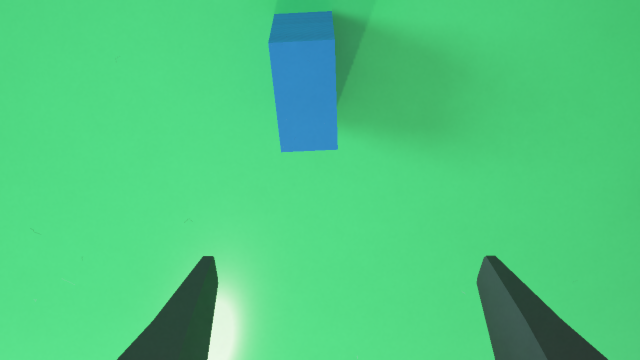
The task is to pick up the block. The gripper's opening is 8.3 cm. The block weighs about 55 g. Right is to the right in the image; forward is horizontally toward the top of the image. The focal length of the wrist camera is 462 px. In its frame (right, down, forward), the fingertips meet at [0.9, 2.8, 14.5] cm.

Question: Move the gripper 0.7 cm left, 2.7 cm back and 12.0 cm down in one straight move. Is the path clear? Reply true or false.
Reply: true

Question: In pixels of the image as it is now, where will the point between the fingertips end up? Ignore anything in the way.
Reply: [321, 137]

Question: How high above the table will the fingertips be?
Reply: 1.1 cm

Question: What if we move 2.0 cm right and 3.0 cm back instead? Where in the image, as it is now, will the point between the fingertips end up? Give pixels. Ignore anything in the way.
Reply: [401, 325]

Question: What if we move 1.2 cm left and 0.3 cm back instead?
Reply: [312, 273]

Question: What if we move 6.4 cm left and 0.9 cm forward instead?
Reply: [138, 250]

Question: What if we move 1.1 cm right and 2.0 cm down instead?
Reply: [377, 223]

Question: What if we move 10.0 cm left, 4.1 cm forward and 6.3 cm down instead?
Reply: [69, 64]

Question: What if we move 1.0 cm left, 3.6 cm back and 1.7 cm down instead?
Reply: [316, 299]

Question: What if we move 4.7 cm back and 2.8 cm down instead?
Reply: [340, 293]
